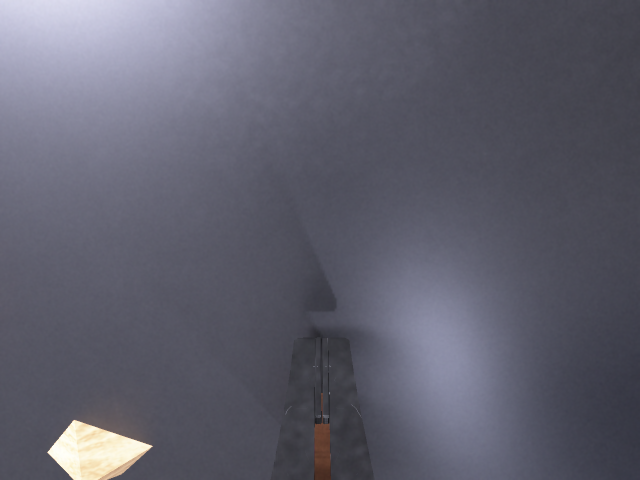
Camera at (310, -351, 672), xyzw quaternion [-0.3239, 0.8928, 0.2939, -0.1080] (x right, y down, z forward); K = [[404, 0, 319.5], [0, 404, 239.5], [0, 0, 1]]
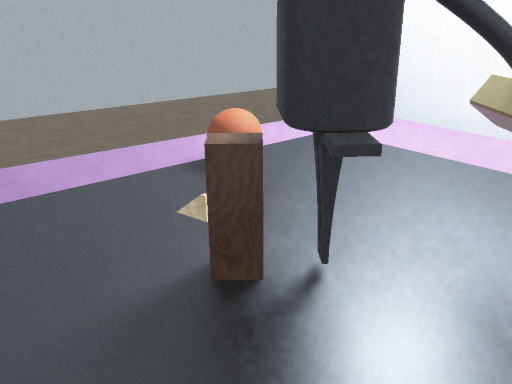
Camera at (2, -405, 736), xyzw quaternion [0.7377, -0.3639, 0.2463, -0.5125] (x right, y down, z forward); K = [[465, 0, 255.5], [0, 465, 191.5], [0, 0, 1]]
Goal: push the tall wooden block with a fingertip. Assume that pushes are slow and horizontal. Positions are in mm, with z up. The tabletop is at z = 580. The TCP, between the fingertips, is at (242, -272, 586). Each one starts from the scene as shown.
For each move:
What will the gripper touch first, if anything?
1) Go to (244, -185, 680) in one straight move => Nothing
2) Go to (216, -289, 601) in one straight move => Nothing
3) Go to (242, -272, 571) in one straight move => The table
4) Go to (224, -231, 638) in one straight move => The tall wooden block
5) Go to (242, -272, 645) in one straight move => Nothing
